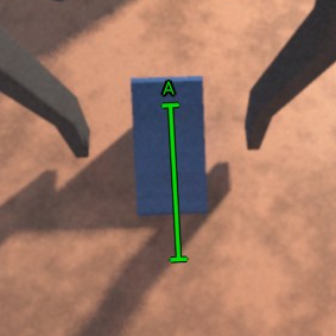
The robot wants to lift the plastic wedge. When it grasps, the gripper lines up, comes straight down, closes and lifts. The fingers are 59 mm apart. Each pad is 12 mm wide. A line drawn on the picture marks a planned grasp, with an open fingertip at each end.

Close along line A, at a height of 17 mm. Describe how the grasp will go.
A finger hits the plastic wedge on the way in.
